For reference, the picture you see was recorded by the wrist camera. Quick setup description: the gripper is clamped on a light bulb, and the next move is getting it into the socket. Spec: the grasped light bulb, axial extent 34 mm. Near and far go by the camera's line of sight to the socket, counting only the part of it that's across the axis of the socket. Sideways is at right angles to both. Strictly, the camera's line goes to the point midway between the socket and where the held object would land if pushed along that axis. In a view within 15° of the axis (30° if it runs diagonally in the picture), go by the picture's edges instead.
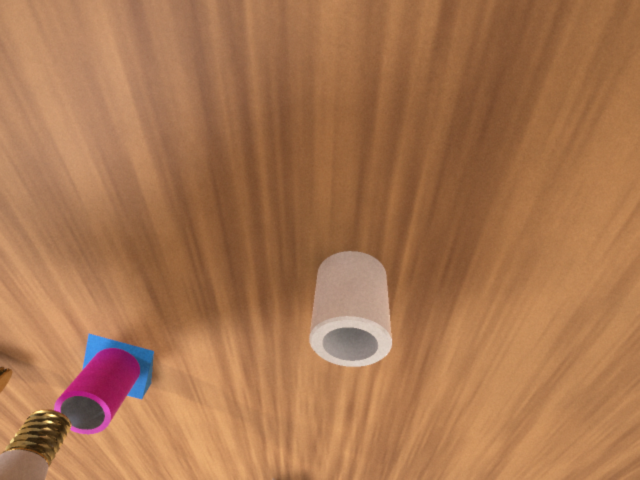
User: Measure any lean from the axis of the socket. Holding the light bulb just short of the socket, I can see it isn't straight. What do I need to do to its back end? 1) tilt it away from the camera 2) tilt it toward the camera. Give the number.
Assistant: 2
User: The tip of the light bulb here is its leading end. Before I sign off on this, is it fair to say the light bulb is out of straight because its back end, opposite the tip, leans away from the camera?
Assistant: Yes
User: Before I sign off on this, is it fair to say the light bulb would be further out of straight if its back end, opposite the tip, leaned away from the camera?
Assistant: Yes
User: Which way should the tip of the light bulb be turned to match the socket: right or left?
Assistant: Right
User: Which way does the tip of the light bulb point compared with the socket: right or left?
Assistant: Left
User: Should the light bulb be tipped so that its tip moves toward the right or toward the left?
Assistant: Its tip should move toward the right.
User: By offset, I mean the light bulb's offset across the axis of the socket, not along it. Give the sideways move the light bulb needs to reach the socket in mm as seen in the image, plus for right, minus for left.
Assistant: +6 mm
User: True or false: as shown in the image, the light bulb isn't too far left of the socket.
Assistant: False
